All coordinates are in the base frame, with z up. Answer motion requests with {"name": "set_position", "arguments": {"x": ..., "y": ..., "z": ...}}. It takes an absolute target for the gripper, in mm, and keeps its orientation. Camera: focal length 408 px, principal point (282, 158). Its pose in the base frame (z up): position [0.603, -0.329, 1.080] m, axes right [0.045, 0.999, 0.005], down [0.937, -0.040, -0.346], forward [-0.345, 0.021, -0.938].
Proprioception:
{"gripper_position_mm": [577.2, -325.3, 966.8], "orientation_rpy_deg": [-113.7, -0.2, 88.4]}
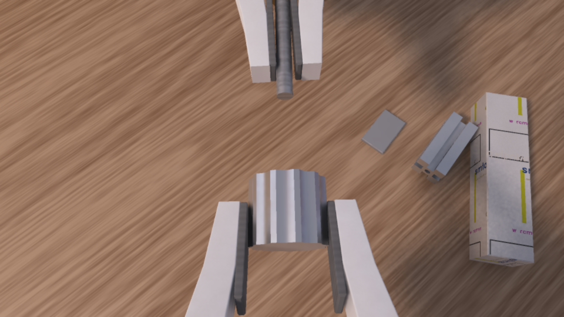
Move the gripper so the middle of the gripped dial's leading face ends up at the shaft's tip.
{"name": "set_position", "arguments": {"x": 550.4, "y": -324.6, "z": 967.6}}
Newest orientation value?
[-113.7, -0.2, 88.4]
